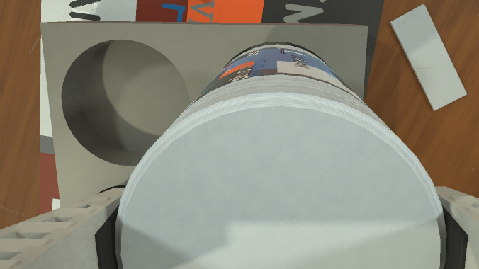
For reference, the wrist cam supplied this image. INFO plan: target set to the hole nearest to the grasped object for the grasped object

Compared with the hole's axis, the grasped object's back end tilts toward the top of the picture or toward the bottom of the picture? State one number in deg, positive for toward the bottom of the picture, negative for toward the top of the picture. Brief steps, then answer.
Leading end at (276, 112)
50 mm back along its center line: (277, 148)
If it were straight, that would be at (277, 148)
The difference has a component of 0.0 px toward the bottom of the picture
At about 2.7 px/mm, that's 0.0 / 2.7 = 0.0 mm
Its back end leans asin(0.0 / 50) = 0° that way
So: 0
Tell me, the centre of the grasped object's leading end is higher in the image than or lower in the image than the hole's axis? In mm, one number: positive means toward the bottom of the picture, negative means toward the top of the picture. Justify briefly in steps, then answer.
Leading end at (276, 112), hole at (276, 107)
Gap along the axis ≈ 28.2 mm
Pushed straight in, it lands at (276, 99)
Its miss has a component of 8.7 px toward the top of the picture
Scale that way ≈ 1.76 px/mm
Offset = 8.7 / 1.76 = 4.9 mm
So: -4.9
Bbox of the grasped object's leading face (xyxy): [213, 48, 340, 171]
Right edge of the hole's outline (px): (342, 108)
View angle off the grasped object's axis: 15°
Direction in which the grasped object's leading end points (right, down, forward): [0.03, -0.21, 0.98]
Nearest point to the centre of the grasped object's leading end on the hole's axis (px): (276, 122)
